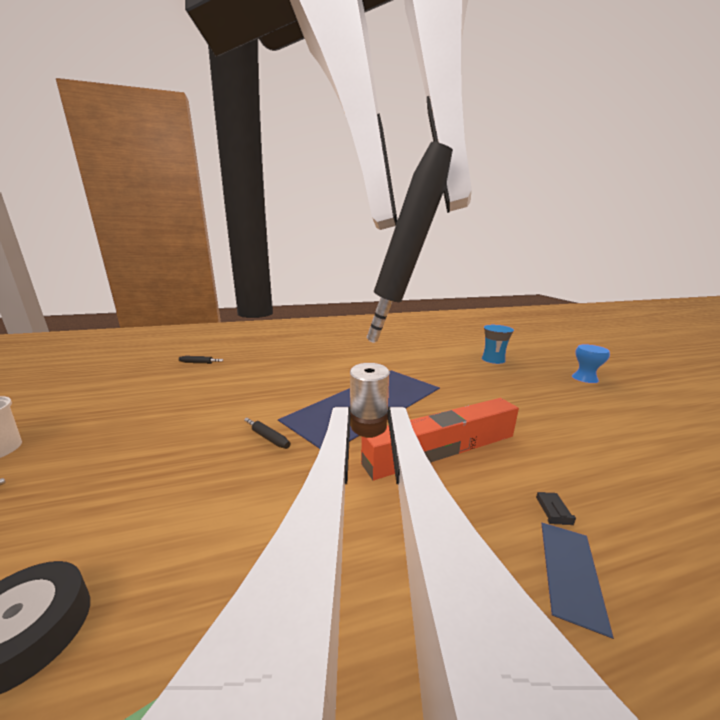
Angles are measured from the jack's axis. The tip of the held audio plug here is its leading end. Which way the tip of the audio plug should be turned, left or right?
It should be turned to the right.
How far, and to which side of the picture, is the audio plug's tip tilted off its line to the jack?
18° to the left
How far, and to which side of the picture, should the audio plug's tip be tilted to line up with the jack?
18° to the right
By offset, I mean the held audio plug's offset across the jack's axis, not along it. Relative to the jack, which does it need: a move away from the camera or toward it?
away
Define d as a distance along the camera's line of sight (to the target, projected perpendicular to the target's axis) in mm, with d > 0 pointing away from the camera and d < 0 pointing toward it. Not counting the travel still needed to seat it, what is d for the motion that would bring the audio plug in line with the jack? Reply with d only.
8
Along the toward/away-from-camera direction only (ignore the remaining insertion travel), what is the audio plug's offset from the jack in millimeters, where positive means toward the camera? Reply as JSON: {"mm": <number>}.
{"mm": 8}
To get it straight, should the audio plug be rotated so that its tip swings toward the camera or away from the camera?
Toward the camera
